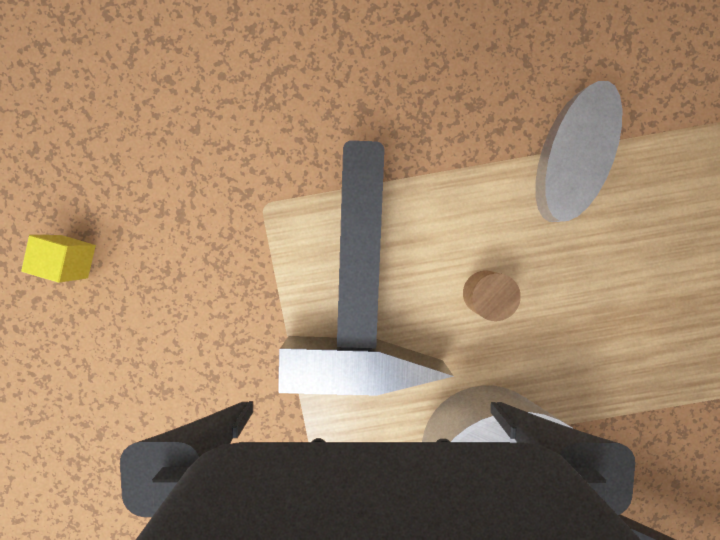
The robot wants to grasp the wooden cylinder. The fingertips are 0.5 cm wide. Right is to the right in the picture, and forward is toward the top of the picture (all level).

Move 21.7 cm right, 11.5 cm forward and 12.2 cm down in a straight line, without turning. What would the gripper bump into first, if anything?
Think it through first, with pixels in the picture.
Path of the gripper's tip: (372, 406) to (654, 178)
Height above the table: 12.9 cm to 0.7 cm
After 25.9 cm, a finger hits the oval steel block at (577, 182).
Answer: The oval steel block
